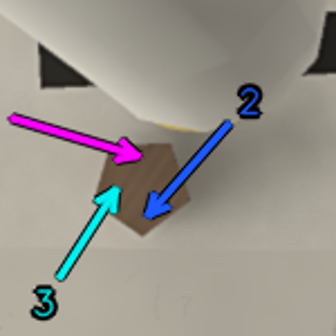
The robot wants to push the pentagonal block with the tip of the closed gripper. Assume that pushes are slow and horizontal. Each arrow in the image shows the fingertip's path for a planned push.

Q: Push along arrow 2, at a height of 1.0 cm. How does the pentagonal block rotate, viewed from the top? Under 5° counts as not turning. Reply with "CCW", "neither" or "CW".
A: CW
